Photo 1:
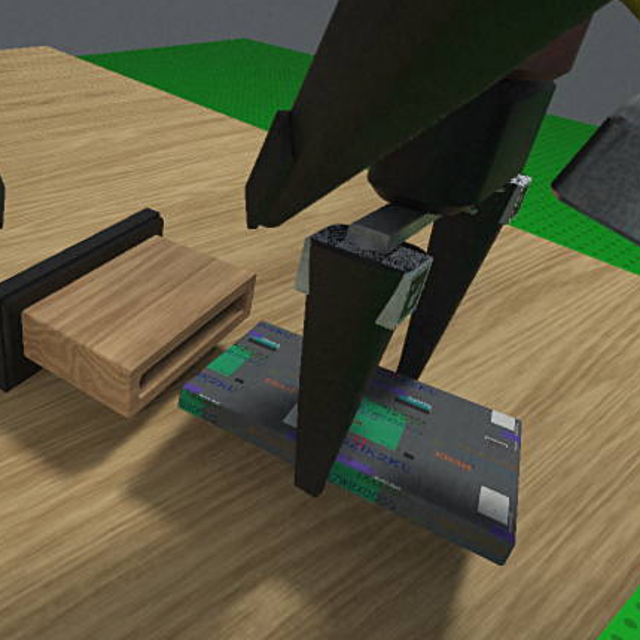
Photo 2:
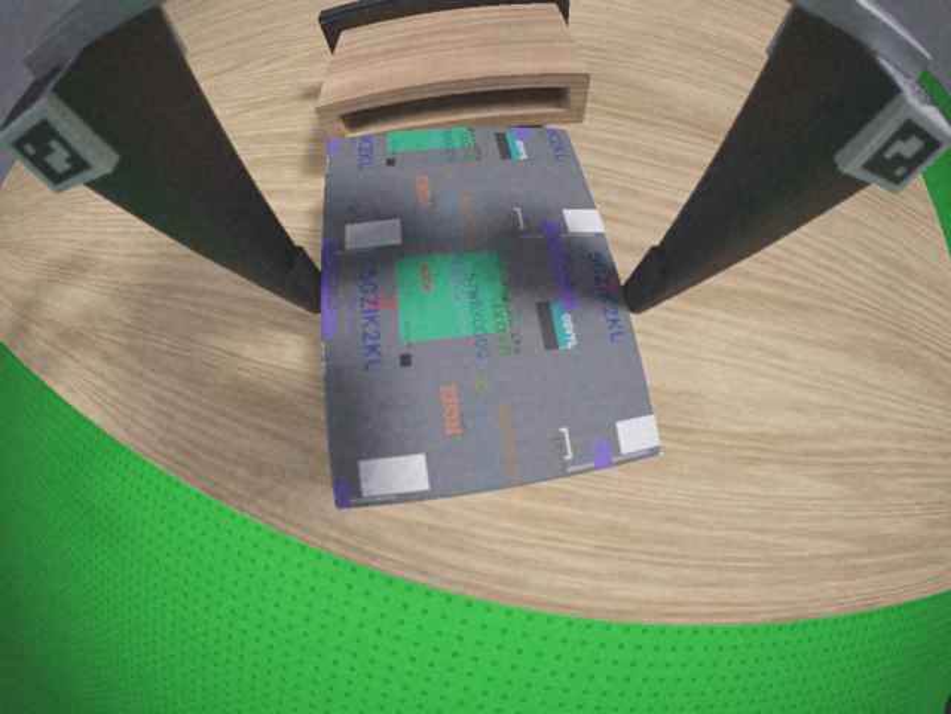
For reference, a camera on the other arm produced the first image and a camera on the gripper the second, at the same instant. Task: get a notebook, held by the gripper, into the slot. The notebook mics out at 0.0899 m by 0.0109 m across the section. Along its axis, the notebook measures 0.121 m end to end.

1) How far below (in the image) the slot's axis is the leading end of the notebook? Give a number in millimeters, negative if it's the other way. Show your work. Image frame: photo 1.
Leading end at (224, 358), slot at (198, 339)
Gap along the axis ≈ 15.5 mm
Pushed straight in, it lands at (196, 344)
Its miss has a component of 5.9 px toward the bottom of the picture
Scale that way ≈ 2.09 px/mm
Offset = 5.9 / 2.09 = 2.8 mm
Answer: 2.8
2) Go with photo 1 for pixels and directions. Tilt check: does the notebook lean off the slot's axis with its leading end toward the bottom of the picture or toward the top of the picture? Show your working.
Leading end at (224, 358)
50 mm back along its center line: (329, 403)
If it were straight, that would be at (326, 408)
The difference has a component of 5.2 px toward the top of the picture
At about 2.35 px/mm, that's 5.2 / 2.35 = 2.2 mm
Its rear end leans asin(2.2 / 50) = 3° that way, so its leading end points toward the bottom of the picture
Answer: Down
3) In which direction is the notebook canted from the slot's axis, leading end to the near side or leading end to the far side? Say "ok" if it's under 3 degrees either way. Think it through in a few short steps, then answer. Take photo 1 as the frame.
If it were straight, the notebook would be seen about 70° from end-on
It's seen about 74° from end-on
Its rear end leans 74 - 70 = 4° to the far side, so its leading end points to the near side
Answer: Near side
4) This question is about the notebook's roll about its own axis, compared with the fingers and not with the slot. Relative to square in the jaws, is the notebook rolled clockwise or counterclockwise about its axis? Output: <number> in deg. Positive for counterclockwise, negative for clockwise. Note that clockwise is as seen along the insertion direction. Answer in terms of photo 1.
-6
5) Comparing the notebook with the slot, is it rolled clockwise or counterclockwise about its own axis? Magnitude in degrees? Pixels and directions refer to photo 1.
11 degrees clockwise
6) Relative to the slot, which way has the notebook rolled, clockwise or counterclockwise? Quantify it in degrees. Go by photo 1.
11 degrees clockwise
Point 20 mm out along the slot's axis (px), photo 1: (235, 357)
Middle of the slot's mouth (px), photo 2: (453, 107)
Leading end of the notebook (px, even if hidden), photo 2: (450, 137)
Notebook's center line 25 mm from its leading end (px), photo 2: (458, 186)
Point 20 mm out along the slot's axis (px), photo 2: (454, 140)
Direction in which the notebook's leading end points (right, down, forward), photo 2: [-0.15, -0.95, 0.28]
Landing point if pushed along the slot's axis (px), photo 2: (449, 112)
